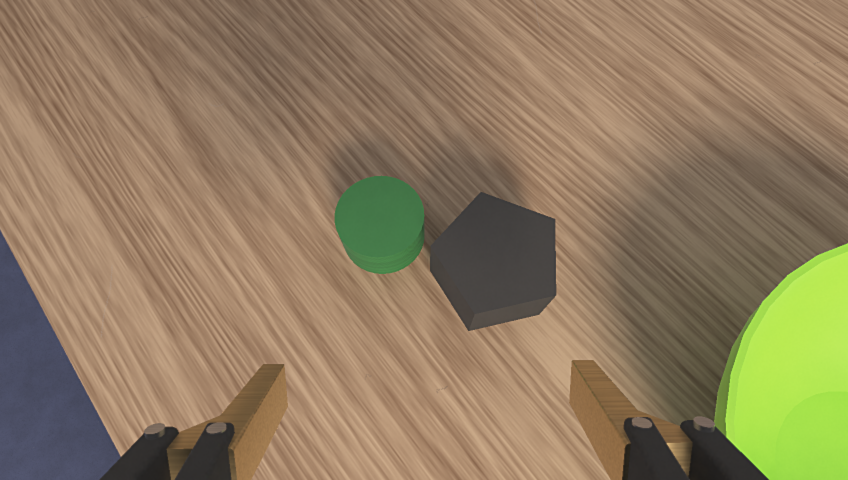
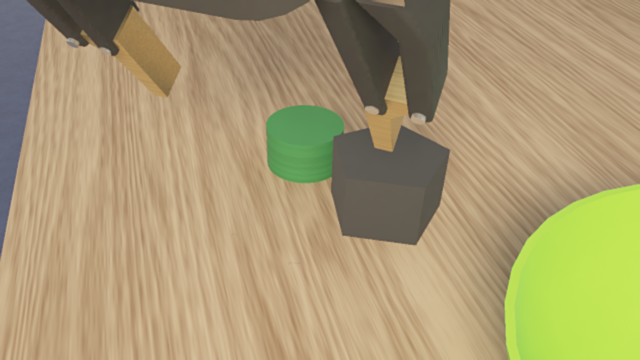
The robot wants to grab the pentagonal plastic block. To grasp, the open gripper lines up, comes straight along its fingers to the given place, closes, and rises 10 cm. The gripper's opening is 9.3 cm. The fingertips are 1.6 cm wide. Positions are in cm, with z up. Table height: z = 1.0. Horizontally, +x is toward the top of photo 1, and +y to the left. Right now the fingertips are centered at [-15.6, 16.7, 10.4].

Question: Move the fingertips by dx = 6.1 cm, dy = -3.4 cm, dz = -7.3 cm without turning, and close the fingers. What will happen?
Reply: It's held firmly, and lifts cleanly.

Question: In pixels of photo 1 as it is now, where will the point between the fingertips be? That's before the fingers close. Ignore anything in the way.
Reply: [494, 274]

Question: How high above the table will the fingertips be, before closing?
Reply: 2.1 cm

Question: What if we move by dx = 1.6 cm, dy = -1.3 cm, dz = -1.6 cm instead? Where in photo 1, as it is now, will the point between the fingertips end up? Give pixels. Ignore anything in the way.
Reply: [462, 344]

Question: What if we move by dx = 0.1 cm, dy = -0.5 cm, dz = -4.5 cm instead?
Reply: [441, 392]

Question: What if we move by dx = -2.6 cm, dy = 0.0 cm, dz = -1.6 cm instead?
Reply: [428, 467]

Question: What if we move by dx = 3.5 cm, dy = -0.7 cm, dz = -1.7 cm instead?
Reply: [447, 294]
